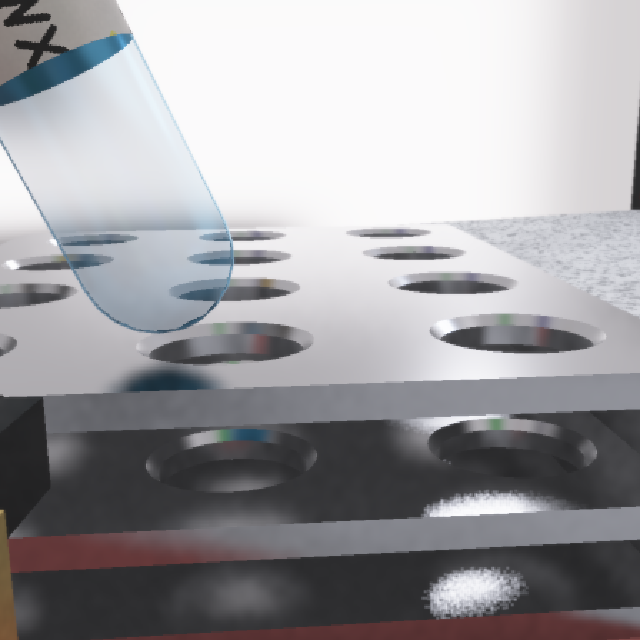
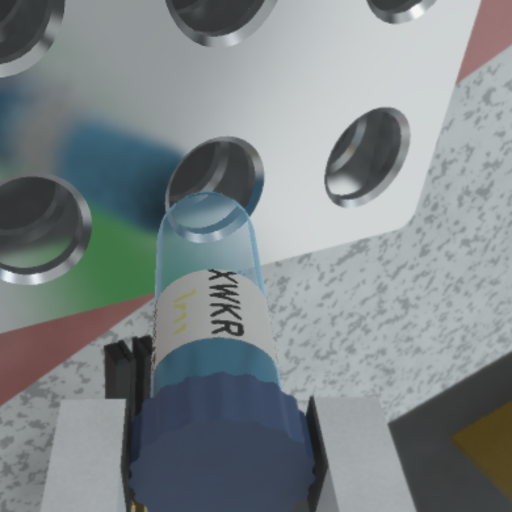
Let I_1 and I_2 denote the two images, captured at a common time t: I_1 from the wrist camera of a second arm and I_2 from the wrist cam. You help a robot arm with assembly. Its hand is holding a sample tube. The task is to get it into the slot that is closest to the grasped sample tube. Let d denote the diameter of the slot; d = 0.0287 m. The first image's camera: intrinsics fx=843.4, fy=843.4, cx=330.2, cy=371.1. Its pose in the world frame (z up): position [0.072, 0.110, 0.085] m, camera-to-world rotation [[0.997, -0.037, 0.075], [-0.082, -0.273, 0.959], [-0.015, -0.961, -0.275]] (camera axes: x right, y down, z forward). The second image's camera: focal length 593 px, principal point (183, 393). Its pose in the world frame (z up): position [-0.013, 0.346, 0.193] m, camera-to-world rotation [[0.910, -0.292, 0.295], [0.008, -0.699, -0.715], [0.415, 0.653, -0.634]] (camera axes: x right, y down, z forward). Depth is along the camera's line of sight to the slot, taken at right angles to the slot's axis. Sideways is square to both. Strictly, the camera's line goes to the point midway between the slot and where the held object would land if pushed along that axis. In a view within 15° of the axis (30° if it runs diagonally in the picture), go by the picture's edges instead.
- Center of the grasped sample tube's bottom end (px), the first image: (191, 323)
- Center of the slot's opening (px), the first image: (226, 341)
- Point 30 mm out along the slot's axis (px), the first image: (218, 175)
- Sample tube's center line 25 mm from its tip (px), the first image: (122, 193)
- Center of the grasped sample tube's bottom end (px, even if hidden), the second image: (204, 218)
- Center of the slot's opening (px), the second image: (216, 192)
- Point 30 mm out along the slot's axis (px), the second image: (267, 242)
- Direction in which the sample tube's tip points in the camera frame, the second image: [-0.01, -0.72, 0.70]
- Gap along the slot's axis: 0.005 m
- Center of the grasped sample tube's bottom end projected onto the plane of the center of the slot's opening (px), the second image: (197, 211)
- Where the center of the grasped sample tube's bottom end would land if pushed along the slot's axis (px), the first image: (192, 348)
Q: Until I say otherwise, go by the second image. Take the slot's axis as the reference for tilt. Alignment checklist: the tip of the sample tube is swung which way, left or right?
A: right
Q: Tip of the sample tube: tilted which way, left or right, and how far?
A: 18° to the right
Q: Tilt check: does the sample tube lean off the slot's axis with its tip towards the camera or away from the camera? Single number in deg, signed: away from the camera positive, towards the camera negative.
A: 16
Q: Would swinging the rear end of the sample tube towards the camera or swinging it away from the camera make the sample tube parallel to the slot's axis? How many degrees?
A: 16 degrees away
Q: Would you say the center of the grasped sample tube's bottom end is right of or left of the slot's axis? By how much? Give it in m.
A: 0.007 m left
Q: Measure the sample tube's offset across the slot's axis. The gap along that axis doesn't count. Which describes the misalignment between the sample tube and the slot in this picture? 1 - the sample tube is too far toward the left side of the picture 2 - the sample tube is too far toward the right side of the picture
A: 1
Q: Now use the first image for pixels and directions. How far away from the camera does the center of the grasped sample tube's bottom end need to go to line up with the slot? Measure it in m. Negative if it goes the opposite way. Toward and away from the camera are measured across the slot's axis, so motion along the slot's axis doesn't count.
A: 0.004
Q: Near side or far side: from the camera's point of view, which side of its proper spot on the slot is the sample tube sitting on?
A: Near side
